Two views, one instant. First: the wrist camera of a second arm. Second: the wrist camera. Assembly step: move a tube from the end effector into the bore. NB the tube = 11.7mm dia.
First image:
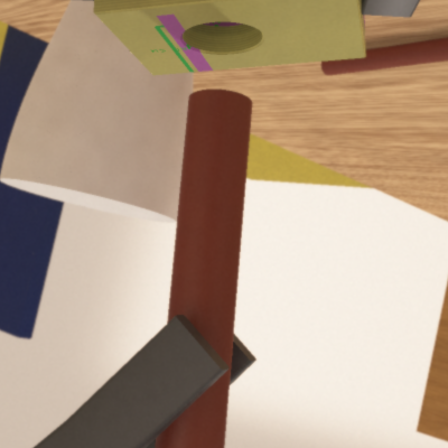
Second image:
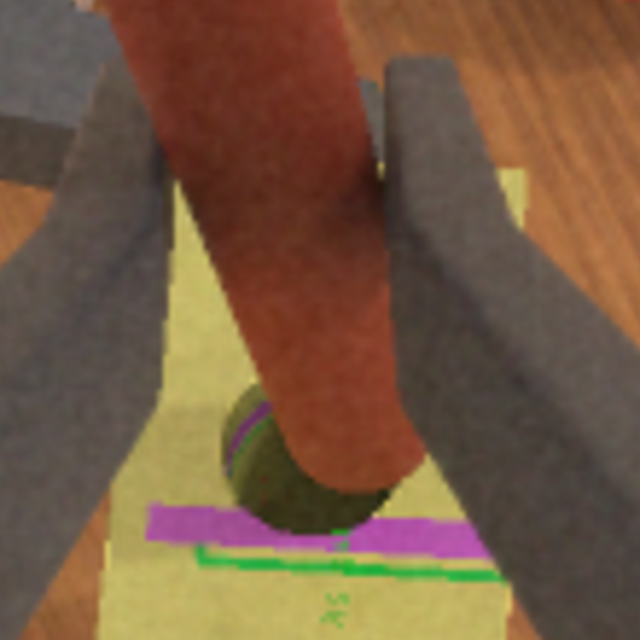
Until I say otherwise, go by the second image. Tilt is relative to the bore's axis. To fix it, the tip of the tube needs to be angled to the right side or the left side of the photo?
It needs to be angled to the left side.

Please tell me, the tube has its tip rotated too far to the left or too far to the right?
Too far to the right.

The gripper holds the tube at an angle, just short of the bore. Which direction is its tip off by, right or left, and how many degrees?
Right, 5 degrees

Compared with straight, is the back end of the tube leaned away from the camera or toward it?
Toward the camera

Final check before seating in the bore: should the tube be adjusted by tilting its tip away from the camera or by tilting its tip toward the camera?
It should be adjusted by tilting its tip 4° toward the camera.

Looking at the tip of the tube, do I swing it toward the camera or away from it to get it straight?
Toward

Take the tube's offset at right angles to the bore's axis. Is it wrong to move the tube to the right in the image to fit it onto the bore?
Yes

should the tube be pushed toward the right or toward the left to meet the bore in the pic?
toward the left

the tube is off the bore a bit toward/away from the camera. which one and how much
toward, 1.9 mm

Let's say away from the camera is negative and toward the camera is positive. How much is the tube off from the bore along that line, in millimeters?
+1.9 mm
